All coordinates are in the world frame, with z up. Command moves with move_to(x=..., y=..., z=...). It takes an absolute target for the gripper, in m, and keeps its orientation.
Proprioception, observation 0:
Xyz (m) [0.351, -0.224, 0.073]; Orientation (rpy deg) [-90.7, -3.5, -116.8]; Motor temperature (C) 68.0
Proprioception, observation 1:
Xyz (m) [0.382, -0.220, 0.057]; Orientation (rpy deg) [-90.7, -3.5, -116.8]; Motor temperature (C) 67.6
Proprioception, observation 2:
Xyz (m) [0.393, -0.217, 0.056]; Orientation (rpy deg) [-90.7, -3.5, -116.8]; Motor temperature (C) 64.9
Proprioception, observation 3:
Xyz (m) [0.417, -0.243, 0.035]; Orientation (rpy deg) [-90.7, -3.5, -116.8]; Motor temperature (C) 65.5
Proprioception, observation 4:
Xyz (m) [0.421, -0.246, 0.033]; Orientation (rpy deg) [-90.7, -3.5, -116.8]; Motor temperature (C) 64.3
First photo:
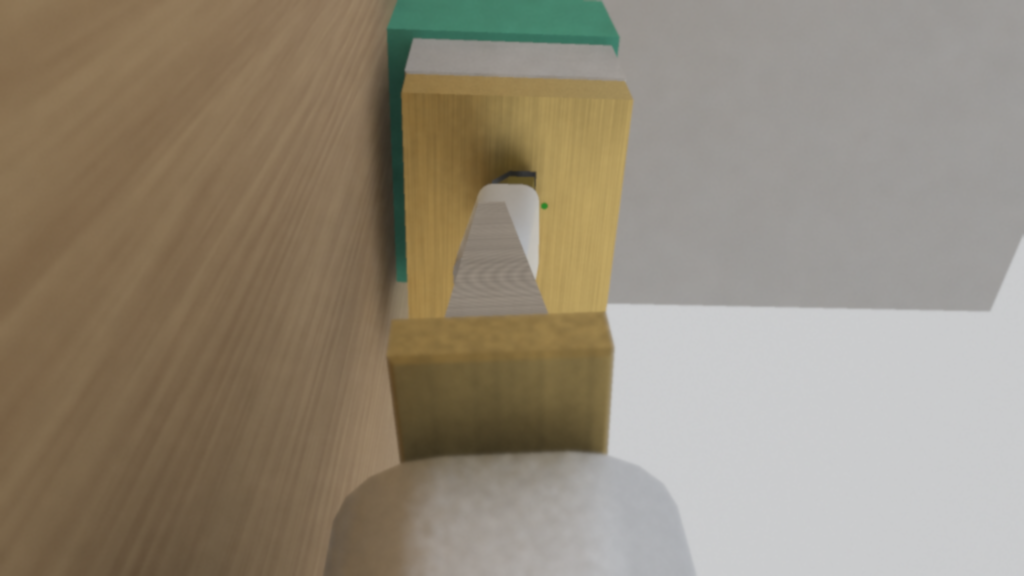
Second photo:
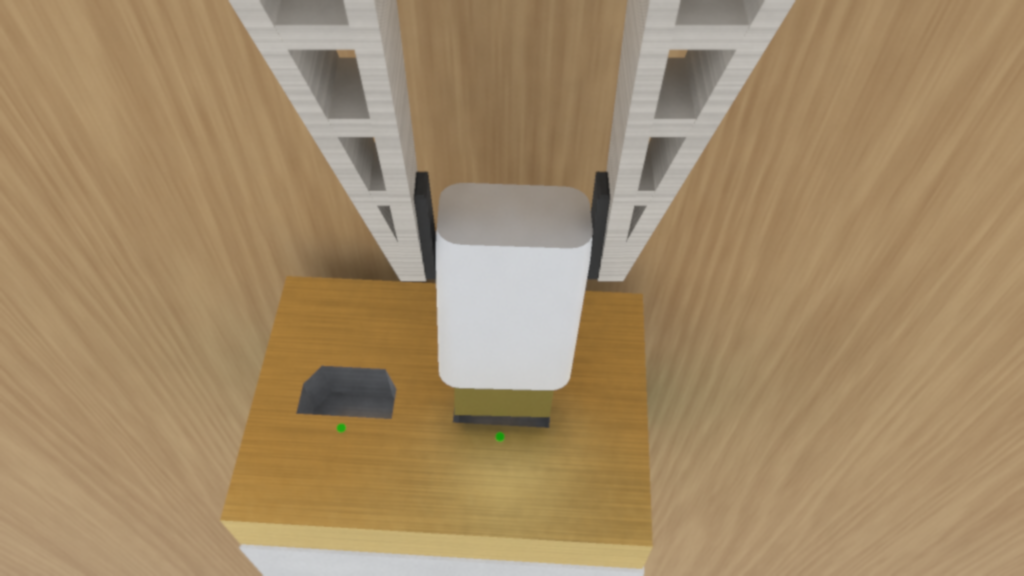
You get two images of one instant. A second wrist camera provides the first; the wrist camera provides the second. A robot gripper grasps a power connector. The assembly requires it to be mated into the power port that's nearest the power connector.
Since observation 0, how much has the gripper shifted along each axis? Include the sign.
[0.070, -0.022, -0.040]
